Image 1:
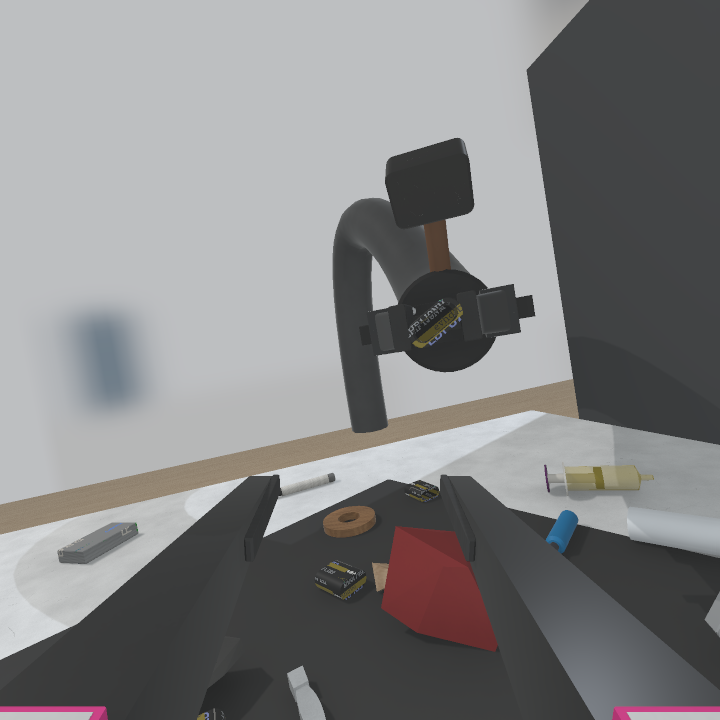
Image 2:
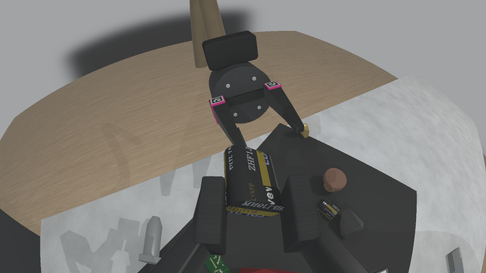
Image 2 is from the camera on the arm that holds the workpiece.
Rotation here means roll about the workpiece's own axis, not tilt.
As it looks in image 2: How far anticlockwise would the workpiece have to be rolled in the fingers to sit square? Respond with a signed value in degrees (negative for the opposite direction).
31
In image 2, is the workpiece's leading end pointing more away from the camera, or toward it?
away
